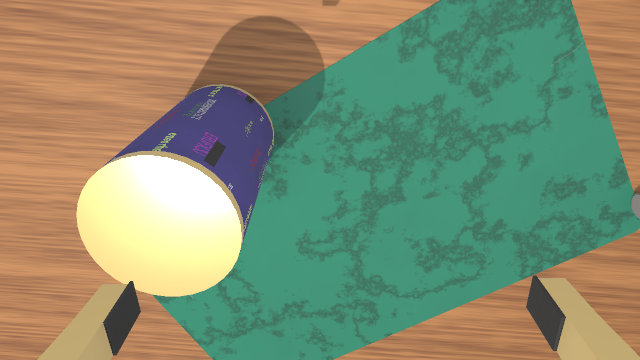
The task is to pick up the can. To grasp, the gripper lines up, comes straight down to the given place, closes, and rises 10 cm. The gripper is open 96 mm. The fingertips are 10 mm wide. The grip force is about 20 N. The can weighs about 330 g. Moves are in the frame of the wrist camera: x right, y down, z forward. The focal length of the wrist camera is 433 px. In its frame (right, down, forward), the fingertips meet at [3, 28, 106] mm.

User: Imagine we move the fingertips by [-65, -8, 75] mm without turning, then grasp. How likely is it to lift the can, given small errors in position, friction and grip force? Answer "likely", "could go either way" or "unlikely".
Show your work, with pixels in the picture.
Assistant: Open fingertips: [58, 228] and [286, 224]
Their height above the table: 116 mm
Way in: clear.
The fingers overlap it by 6 mm from their tips.
Width at the pads: 65 mm
Once gripped, the pads press on it head-on.
Weight: about 330 g
Center of mass: [199, 171], 2 mm horizontally from the middle of where it's gripped
The pads can hold that.
Answer: likely

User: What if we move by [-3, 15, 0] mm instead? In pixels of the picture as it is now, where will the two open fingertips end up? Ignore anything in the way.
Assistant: [123, 354] and [515, 351]

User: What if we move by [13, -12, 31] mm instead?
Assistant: [219, 232] and [522, 227]

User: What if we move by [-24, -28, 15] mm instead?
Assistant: [73, 184] and [414, 178]

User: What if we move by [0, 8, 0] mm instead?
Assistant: [136, 327] and [528, 322]

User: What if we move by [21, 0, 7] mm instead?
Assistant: [227, 290] and [595, 285]
